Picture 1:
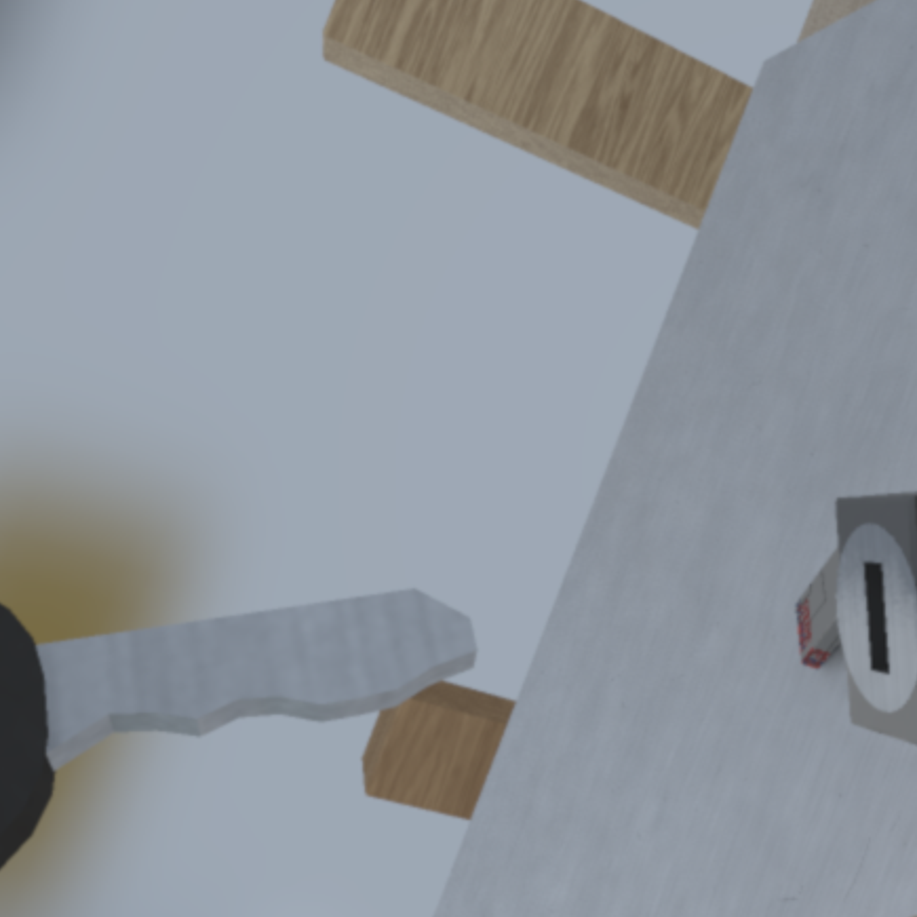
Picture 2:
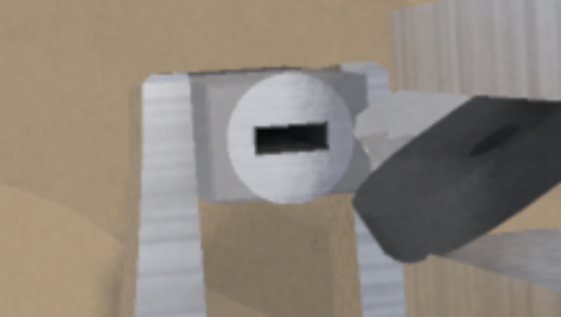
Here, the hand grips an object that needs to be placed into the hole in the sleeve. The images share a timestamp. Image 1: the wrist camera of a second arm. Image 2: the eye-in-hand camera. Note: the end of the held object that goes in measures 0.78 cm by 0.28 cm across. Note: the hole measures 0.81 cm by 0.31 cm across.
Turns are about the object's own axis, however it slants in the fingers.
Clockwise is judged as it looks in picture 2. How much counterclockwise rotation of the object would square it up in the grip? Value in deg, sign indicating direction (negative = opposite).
-31
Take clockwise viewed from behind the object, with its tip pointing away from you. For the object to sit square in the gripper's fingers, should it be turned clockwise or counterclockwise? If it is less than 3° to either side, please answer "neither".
clockwise
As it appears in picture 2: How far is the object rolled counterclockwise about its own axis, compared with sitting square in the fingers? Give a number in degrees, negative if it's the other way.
31
